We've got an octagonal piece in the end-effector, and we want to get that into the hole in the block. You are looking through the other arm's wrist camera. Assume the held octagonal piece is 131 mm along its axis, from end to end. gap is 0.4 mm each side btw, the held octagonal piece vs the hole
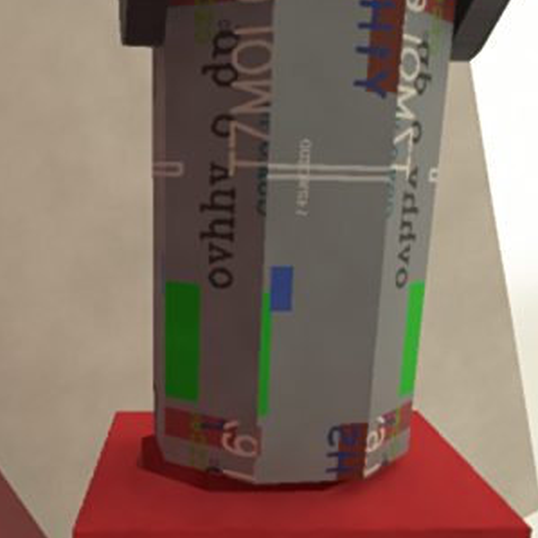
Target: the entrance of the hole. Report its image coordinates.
[256, 450]

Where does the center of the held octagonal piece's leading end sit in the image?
[276, 440]

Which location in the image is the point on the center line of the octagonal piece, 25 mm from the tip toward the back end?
[284, 283]

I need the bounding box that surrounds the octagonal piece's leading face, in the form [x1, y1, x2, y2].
[155, 407, 401, 482]

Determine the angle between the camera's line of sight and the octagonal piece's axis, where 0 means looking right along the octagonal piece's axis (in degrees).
72°

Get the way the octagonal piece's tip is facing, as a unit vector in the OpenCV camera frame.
[-0.02, 0.94, 0.35]

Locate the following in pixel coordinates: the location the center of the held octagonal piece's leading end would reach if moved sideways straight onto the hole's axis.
[257, 435]

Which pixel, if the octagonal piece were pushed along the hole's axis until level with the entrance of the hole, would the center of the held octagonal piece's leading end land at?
[276, 455]

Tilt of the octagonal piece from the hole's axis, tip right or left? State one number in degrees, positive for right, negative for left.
-1

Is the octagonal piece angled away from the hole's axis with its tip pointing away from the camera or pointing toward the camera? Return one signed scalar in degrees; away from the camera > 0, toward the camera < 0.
+1

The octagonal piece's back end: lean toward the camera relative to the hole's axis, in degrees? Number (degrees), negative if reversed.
+1

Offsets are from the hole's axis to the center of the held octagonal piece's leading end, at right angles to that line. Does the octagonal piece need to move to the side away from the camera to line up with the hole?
Yes

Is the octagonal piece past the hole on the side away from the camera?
No

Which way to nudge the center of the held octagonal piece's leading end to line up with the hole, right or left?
left

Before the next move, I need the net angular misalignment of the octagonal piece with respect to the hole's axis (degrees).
2°
